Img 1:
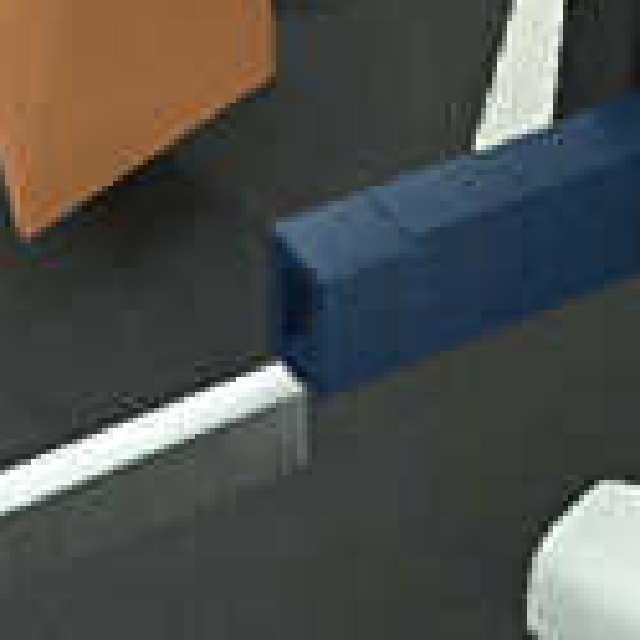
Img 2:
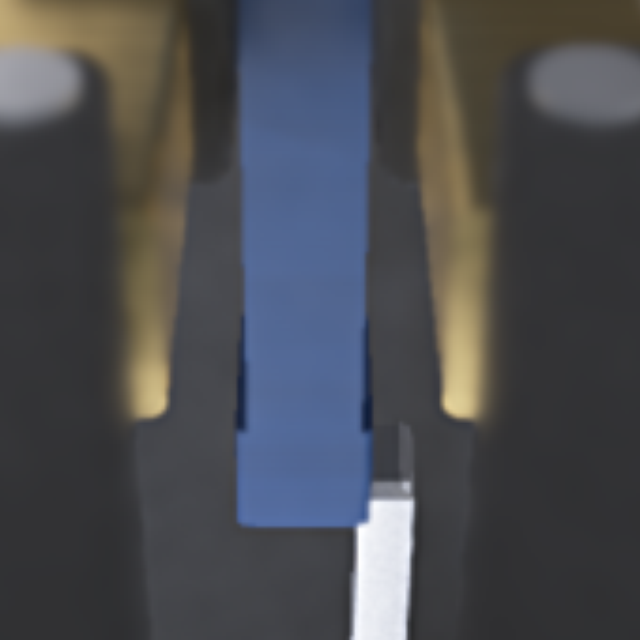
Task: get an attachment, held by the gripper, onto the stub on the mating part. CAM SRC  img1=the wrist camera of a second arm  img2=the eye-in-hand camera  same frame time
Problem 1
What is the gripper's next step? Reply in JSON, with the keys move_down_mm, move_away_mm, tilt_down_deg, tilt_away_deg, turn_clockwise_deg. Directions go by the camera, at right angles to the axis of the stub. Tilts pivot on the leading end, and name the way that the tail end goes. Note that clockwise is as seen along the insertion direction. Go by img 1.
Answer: {"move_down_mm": 6.9, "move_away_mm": -0.8, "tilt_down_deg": -1, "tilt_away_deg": 0, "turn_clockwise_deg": 1}
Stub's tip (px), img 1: (300, 411)
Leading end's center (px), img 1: (294, 314)
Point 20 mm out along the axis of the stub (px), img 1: (512, 324)
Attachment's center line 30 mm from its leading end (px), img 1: (605, 197)
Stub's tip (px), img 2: (385, 452)
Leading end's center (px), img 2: (304, 466)
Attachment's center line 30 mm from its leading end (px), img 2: (304, 67)
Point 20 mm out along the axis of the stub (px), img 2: (393, 214)
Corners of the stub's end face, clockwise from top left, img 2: (361, 419), (407, 419), (410, 487), (362, 487)
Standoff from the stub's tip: 2.8 mm
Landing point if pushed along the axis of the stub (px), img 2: (304, 497)
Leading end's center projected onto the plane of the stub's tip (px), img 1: (263, 327)
